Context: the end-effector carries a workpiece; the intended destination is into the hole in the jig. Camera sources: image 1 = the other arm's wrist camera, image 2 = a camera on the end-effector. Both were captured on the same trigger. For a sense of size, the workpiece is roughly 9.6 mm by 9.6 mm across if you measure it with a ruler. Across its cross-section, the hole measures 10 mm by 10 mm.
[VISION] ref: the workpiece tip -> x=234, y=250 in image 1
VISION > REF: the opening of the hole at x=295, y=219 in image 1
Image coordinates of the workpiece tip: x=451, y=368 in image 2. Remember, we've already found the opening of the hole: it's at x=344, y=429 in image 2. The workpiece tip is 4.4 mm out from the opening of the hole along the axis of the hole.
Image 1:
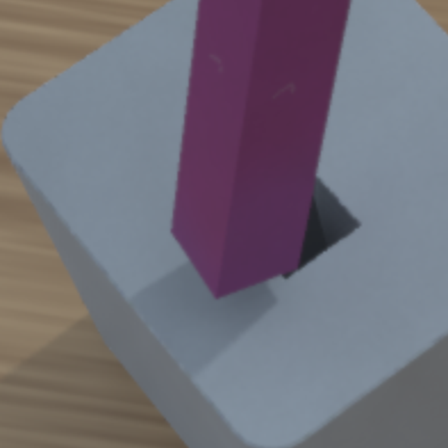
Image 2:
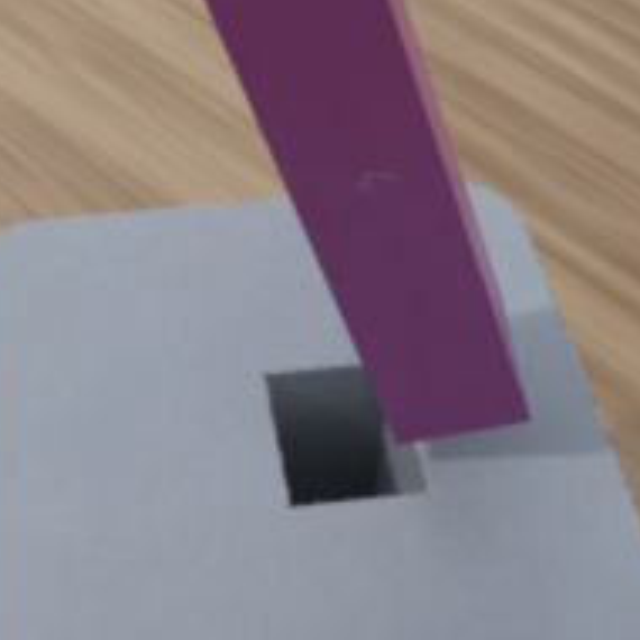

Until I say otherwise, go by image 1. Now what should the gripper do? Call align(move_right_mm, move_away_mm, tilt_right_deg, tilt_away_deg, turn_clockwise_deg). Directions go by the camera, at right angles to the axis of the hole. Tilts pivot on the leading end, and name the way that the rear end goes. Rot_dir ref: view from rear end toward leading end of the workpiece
align(7.0, 3.8, -17, -7, -6)
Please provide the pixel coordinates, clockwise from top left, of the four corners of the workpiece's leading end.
x=170, y=231, x=251, y=203, x=297, y=268, x=215, y=299
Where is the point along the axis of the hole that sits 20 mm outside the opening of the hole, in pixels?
x=267, y=122
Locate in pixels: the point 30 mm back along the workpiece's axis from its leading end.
x=266, y=47
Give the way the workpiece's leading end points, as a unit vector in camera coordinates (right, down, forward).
[-0.22, 0.58, 0.78]
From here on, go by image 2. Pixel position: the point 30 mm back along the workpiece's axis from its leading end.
x=353, y=109
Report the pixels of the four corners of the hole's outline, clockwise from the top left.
x=265, y=373, x=393, y=360, x=429, y=490, x=290, y=505
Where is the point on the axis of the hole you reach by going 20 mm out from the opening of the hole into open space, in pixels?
x=365, y=253
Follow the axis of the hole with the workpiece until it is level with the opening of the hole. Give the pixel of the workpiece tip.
x=444, y=404
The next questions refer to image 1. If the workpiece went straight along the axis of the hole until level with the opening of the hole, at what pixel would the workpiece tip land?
x=240, y=269
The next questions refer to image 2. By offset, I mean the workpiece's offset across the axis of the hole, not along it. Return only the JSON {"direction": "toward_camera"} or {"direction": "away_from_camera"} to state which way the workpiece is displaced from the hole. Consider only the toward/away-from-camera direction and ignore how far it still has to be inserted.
{"direction": "away_from_camera"}
